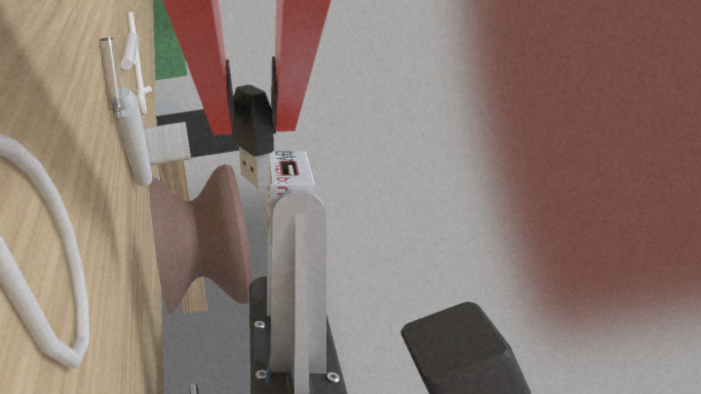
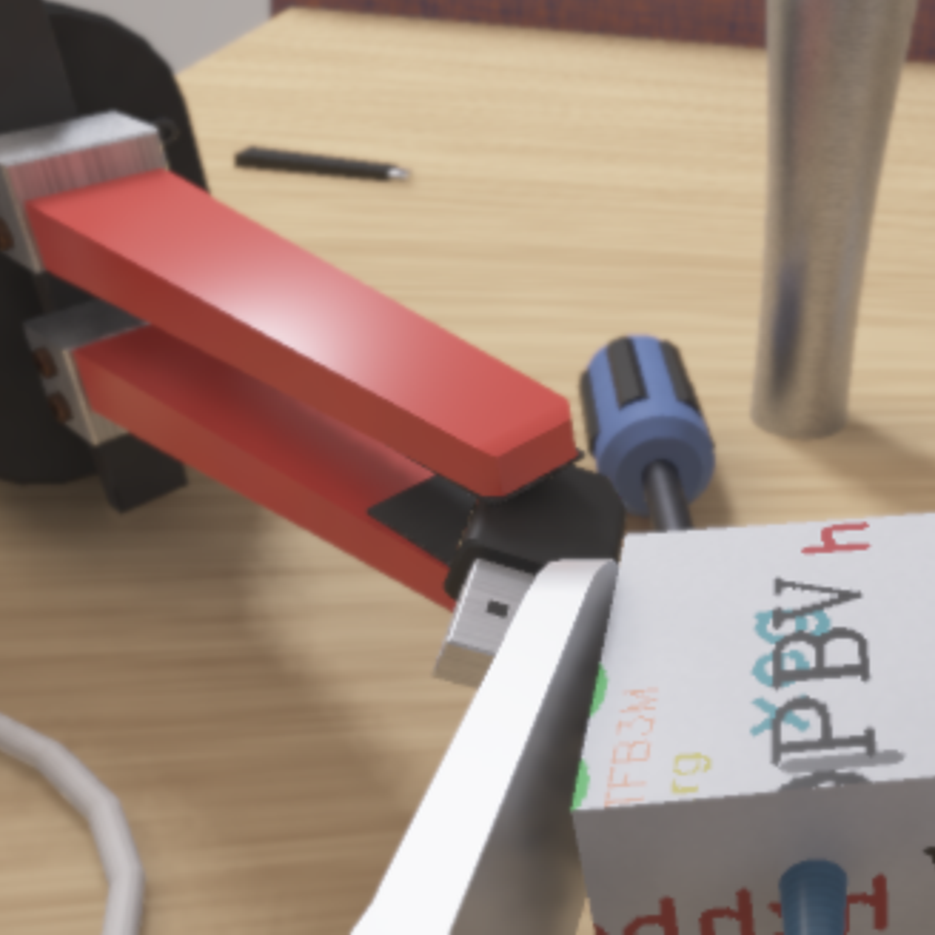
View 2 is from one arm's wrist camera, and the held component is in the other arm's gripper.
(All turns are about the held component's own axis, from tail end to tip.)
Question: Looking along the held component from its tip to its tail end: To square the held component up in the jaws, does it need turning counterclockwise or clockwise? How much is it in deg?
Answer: Counterclockwise, 28 degrees
